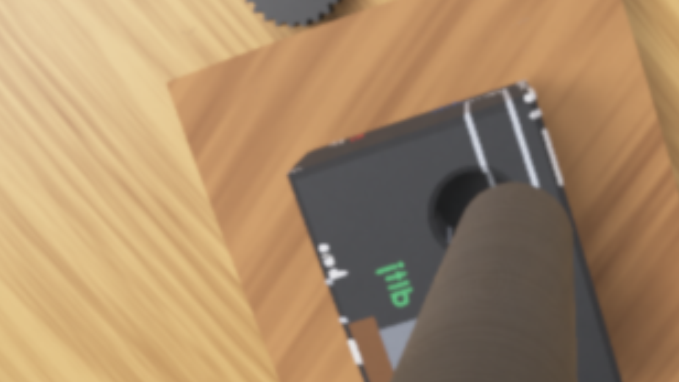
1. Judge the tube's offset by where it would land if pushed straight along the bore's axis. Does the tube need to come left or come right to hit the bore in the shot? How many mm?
Left, 5.6 mm
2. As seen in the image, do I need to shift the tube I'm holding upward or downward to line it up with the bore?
downward
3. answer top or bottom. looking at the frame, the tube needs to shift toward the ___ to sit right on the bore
bottom
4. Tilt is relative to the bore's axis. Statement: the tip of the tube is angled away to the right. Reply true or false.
true
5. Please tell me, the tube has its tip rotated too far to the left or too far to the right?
Too far to the right.
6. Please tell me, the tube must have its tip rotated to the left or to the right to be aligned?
To the left.
